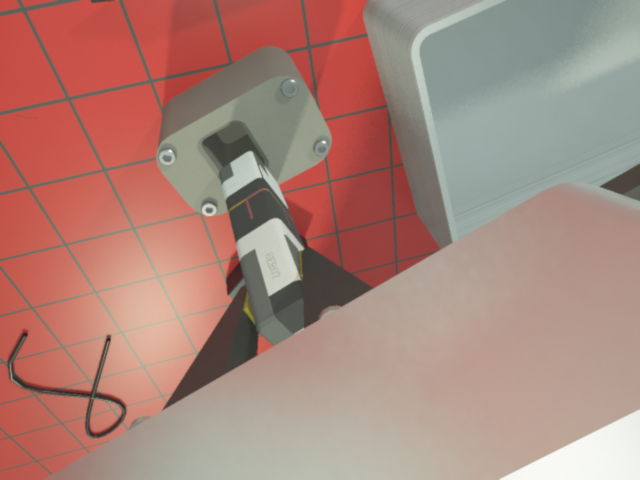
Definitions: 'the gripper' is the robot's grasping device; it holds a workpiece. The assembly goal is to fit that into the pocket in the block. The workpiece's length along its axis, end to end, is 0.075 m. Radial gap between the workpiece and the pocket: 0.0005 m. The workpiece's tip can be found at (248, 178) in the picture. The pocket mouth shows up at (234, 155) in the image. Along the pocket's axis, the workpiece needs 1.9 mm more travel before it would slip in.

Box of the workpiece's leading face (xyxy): [219, 150, 276, 204]
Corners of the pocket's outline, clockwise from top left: (198, 144), (238, 121), (268, 167), (230, 187)
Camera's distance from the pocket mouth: 16.8 cm
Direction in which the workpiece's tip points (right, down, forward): [-0.28, -0.60, 0.75]
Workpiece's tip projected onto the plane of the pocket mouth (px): (248, 176)
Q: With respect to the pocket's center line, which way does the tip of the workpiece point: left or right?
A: Left
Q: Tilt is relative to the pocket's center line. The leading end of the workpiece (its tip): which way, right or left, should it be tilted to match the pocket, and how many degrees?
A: Right, 4.3°
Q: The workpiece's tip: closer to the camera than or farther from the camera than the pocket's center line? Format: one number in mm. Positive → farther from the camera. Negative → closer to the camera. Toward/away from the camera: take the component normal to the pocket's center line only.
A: 8.8
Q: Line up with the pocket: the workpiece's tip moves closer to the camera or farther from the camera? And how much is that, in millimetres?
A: Closer, 8.8 mm
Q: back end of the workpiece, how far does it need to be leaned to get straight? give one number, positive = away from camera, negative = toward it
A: -1.6°
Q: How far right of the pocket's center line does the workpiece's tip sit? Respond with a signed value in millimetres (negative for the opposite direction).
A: 3.8
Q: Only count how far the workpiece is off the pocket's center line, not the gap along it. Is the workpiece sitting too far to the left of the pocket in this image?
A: No
